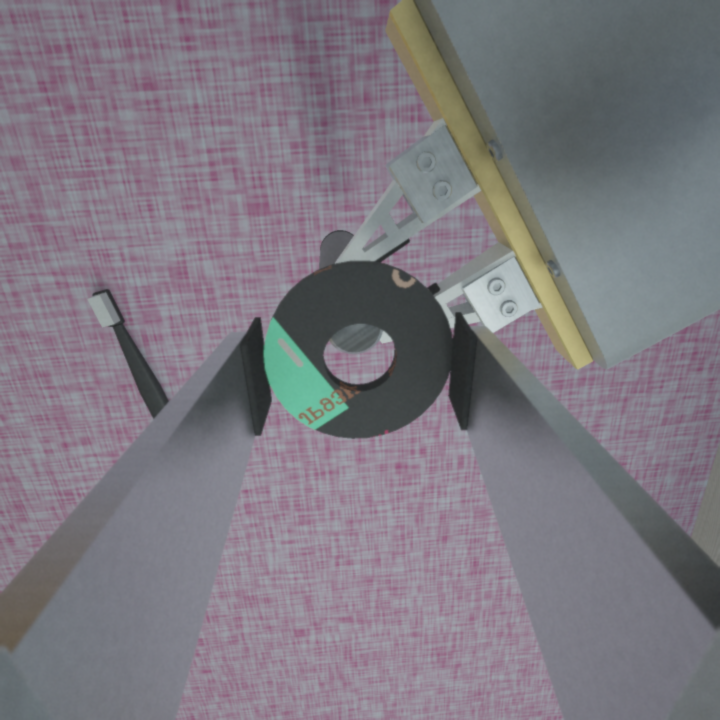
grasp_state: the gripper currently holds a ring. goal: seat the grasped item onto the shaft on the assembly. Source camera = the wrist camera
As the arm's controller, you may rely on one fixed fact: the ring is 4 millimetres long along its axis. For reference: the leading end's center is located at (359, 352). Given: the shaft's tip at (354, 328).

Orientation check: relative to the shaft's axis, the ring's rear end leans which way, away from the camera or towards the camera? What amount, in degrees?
away, 1 degree
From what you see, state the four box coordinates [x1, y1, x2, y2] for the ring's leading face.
[266, 260, 448, 429]
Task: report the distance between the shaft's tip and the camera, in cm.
11.9 cm
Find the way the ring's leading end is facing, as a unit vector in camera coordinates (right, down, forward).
[-0.08, -0.41, 0.91]
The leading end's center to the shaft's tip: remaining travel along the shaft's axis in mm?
17.1 mm
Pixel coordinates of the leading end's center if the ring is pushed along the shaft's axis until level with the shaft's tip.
(354, 328)
